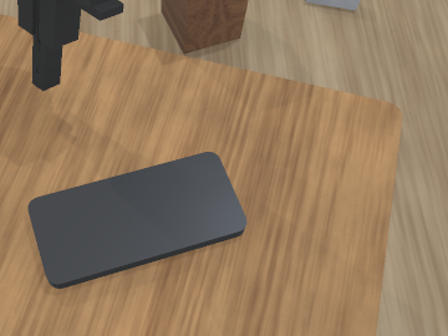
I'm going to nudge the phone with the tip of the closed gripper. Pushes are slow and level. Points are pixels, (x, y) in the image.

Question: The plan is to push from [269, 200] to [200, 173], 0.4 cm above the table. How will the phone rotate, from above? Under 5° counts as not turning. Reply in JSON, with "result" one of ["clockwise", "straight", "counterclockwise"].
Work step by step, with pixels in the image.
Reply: In the image, it goes mostly left.
The center of mass is at [137, 217].
The push's line passes above the center of mass.
Pushing left, above the center of mass, turns it counterclockwise.
Answer: {"result": "counterclockwise"}
